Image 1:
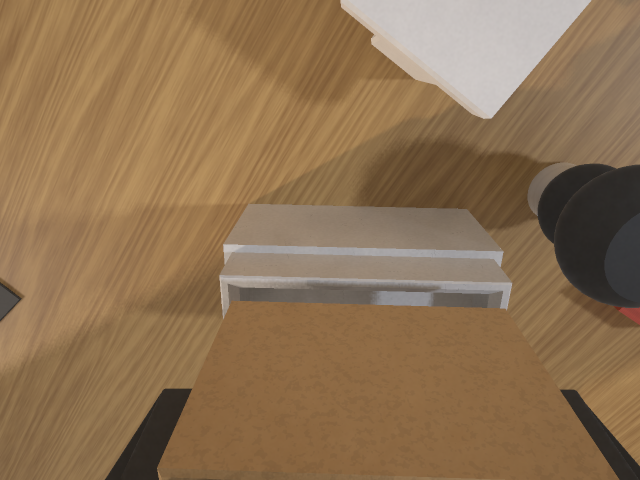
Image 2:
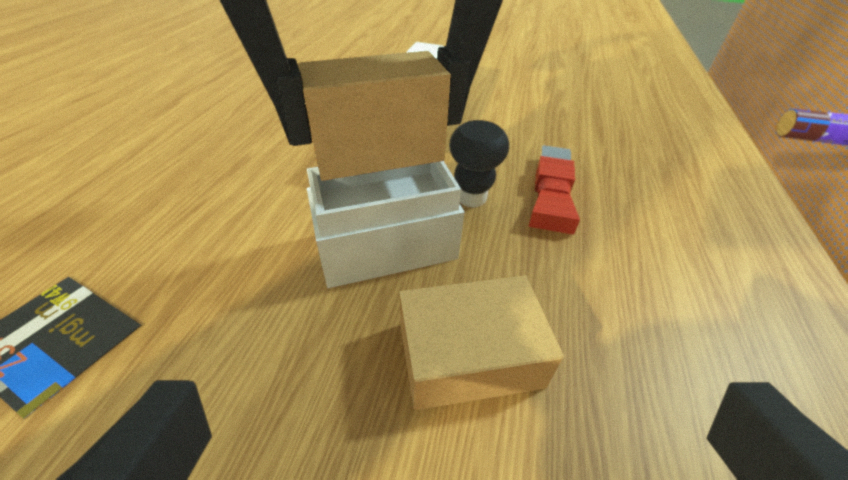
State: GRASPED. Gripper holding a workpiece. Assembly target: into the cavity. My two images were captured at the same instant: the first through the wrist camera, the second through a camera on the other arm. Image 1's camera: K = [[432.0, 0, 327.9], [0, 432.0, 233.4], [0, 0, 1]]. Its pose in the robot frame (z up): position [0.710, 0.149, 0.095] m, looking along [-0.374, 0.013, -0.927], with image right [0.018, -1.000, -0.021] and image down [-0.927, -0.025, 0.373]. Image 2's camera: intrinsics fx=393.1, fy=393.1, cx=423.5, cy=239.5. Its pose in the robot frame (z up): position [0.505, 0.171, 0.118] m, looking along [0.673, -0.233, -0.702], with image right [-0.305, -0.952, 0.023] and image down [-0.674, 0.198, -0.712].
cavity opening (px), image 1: (361, 346)
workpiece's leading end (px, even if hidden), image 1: (364, 353)
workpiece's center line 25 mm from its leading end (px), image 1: (373, 457)
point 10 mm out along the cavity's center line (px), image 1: (363, 375)
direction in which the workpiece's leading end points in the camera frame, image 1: [0.02, -0.37, 0.93]
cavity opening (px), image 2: (382, 178)
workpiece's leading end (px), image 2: (378, 156)
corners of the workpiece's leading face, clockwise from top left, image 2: (315, 151), (426, 135), (442, 161), (322, 180)
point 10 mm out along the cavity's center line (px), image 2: (380, 159)
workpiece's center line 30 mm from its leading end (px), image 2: (374, 89)
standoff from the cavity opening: 8.7 mm
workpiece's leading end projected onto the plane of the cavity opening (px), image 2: (379, 172)
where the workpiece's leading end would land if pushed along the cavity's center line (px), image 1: (362, 329)
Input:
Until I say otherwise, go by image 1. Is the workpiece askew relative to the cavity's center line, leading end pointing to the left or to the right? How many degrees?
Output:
0°
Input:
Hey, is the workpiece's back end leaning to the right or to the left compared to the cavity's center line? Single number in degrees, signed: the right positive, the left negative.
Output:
0
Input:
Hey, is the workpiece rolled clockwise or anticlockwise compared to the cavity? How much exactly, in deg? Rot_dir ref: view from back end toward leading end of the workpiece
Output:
0°
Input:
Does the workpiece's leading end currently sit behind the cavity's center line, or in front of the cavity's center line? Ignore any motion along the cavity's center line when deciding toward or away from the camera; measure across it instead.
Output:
in front
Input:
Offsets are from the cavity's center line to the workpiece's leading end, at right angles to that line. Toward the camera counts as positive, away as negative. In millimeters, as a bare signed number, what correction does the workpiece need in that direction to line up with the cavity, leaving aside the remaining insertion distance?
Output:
-4.5
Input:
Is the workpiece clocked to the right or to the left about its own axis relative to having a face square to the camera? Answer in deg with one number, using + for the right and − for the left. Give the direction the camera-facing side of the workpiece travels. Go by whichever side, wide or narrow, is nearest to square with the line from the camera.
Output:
7
